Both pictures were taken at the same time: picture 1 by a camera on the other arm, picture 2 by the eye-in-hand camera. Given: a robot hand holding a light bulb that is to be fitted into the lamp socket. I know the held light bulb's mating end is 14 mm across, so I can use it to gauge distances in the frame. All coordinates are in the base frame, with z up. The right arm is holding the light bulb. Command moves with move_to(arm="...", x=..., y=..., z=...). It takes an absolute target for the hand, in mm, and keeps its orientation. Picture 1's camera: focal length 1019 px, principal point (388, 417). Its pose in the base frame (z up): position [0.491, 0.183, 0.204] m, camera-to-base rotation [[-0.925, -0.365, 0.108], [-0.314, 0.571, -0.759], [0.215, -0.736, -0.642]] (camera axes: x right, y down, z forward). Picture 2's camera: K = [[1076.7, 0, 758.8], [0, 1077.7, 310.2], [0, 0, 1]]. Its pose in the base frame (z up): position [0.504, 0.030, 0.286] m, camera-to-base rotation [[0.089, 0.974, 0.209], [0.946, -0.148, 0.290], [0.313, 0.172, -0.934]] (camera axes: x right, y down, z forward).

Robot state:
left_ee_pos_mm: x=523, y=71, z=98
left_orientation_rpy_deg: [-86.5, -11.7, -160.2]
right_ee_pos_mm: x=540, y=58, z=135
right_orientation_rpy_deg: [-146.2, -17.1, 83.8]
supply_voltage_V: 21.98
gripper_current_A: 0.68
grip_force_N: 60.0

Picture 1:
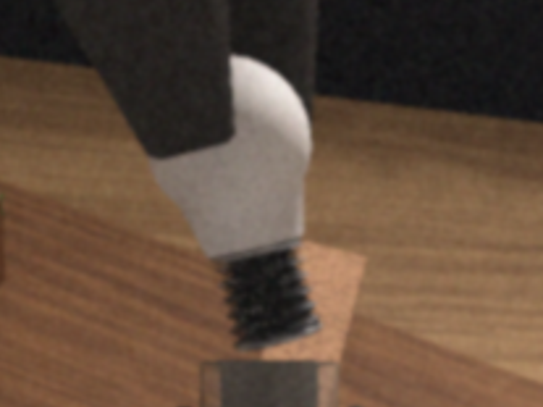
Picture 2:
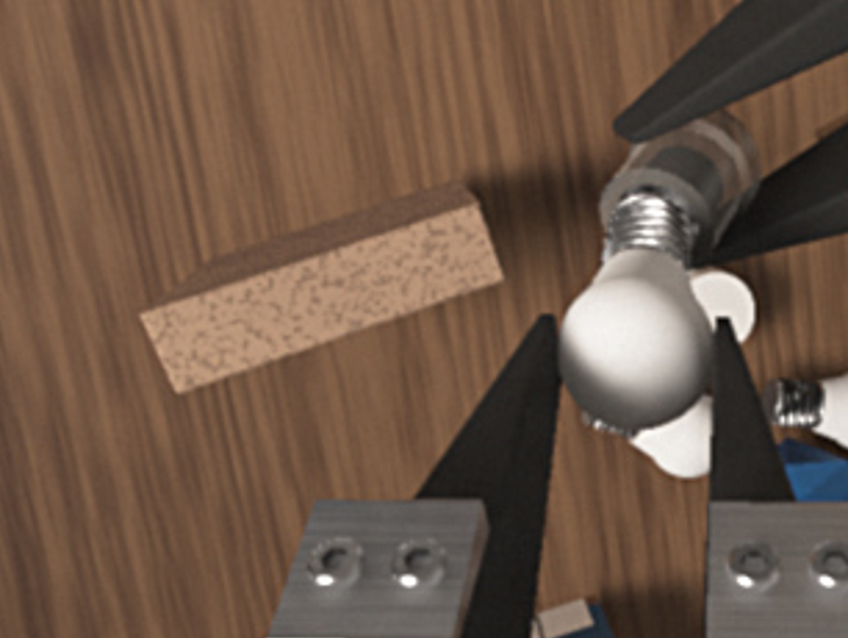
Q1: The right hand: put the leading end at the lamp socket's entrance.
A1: move_to(arm="right", x=540, y=60, z=132)
